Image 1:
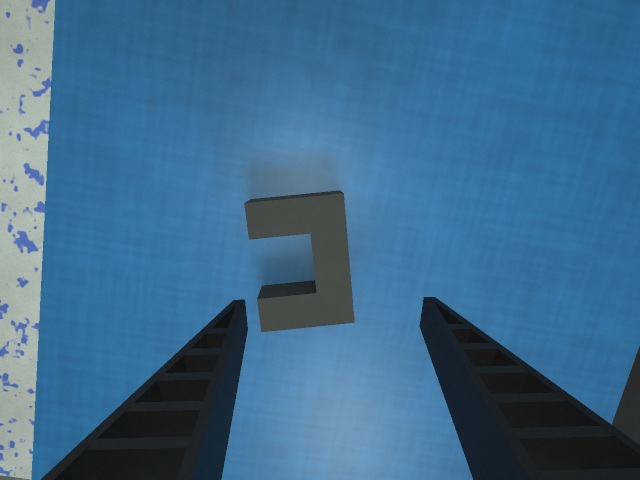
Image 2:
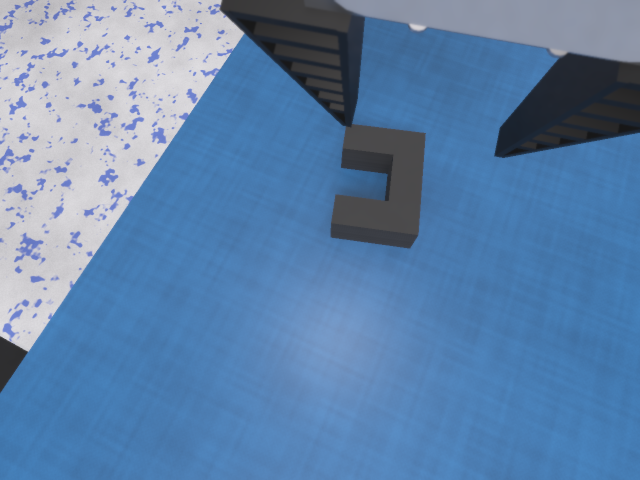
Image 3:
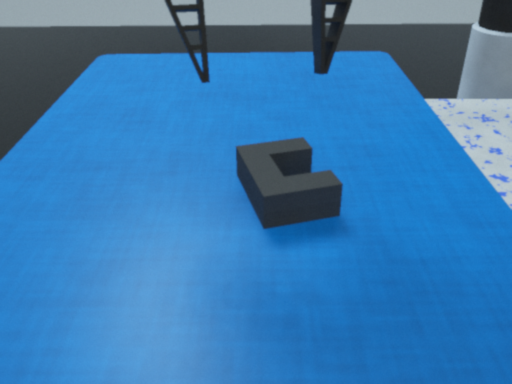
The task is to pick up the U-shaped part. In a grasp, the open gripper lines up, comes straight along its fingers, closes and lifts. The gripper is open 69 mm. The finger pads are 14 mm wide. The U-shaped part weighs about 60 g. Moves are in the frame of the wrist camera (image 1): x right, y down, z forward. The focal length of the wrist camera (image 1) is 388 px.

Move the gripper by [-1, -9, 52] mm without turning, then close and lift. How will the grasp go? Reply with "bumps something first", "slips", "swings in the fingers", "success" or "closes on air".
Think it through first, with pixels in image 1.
Open fingertips: [262, 278] and [393, 277]
Their height above the table: 32 mm
Way in: clear.
Between the pads: nothing. They close 6 mm short of it.
Answer: closes on air

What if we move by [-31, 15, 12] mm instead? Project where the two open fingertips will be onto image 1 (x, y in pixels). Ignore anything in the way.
[178, 344] and [342, 341]

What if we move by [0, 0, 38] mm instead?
[261, 299] and [401, 297]

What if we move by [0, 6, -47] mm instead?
[213, 369] and [465, 363]

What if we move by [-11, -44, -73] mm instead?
[122, 167] and [460, 165]
